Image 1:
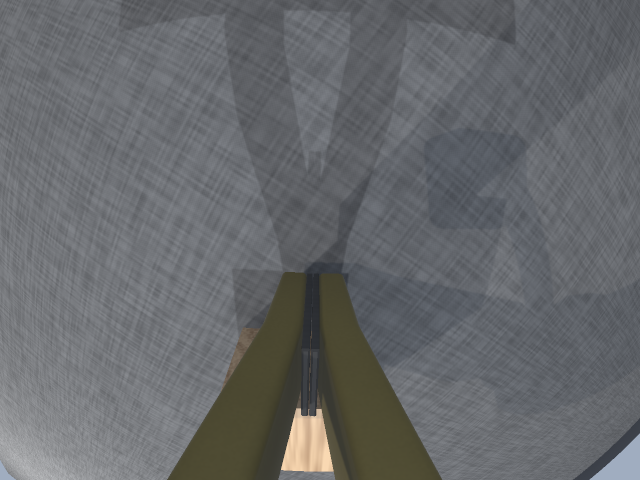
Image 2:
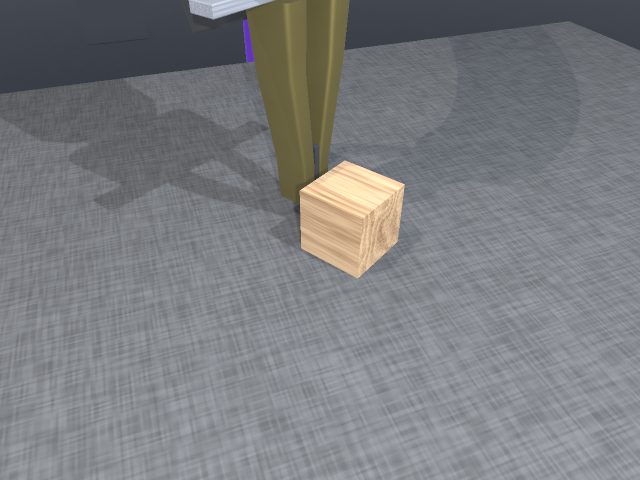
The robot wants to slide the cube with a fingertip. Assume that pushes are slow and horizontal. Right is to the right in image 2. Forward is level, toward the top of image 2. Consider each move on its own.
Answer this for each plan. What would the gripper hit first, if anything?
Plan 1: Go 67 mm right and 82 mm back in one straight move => The cube
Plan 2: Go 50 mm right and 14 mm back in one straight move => The cube
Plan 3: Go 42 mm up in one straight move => Nothing
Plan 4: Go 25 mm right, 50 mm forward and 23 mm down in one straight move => The table
